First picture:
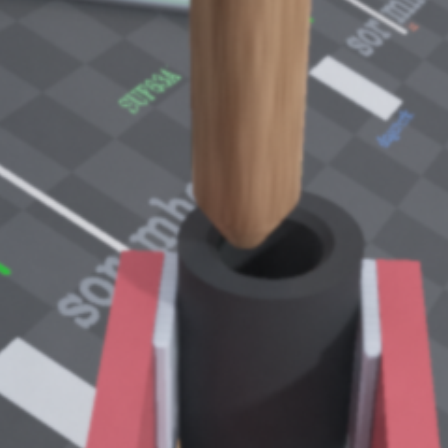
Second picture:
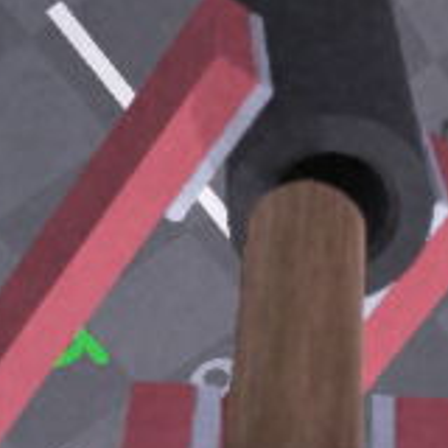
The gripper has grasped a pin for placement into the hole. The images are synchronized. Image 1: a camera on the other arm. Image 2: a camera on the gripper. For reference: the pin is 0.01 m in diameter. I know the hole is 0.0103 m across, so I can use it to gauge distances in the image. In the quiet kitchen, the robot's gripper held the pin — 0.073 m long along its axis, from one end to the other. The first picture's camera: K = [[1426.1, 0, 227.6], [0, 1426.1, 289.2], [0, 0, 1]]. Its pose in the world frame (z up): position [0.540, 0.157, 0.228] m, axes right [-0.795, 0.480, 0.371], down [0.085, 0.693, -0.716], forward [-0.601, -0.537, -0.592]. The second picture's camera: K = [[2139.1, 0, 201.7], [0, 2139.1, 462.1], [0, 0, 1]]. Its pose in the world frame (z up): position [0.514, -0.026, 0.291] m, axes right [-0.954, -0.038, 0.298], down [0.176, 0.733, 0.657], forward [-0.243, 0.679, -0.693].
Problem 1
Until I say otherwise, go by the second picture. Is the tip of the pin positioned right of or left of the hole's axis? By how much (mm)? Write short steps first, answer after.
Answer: Tip at [307, 197], hole at [330, 211]
Gap along the axis ≈ 0.3 mm
Pushed straight in, it lands at [307, 196]
Its miss has a component of 20.7 px left
Scale that way ≈ 11.68 px/mm
Offset = 20.7 / 11.68 = 1.8 mm
Final answer: Left, 1.8 mm
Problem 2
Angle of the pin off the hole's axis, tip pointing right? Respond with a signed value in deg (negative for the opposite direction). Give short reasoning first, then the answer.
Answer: Tip at [307, 197]
30 mm back along its center line: [295, 400]
If it were straight, that would be at [324, 367]
The difference has a component of 32.3 px left
At about 13.54 px/mm, that's 32.3 / 13.54 = 2.4 mm
Its tail end leans asin(2.4 / 30) = 5° that way, so its tip points right
Final answer: 5
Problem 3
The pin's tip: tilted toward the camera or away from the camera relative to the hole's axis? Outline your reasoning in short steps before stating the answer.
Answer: If it were straight, the pin would be seen about 24° from end-on
It's seen about 30° from end-on
Its tail end leans 30 - 24 = 6° away from the camera, so its tip points toward the camera
Final answer: Toward
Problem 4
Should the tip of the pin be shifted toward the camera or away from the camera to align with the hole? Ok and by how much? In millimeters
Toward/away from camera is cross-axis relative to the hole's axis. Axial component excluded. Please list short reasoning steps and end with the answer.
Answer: The second picture: tip at [307, 197], hole at [330, 211]
The first picture: tip at [245, 235], hole at [270, 239]
Let g be the gap along the axis, d the offset away from the second picture's camera, and s the offset to the right in the second picture
s ≈ -1.8 mm
In the second picture it looks -1.4 mm out along the axis: 0.42 g + 0.91 d + 0.01 s = -1.4
In the first picture it looks 0.3 mm out along the axis: 0.8 g - 0.45 d + 0.4 s = 0.3
Solving: g = 0.3 mm, d = -1.7 mm
Final answer: Away, 1.7 mm
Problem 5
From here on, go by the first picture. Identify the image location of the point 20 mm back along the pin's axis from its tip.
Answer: [248, 65]
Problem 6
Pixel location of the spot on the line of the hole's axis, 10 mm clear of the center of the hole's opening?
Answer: [274, 151]
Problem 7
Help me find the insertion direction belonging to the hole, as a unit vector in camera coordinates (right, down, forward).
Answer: [-0.01, 0.78, 0.63]
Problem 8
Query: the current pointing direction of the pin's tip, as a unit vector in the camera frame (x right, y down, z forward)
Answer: [-0.01, 0.70, 0.72]
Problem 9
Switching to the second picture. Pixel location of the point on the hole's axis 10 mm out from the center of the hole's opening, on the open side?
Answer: [336, 263]
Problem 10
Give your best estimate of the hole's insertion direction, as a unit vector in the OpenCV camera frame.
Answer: [0.00, -0.52, 0.85]
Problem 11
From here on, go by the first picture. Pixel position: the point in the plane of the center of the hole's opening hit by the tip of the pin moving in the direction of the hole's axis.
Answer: [245, 238]
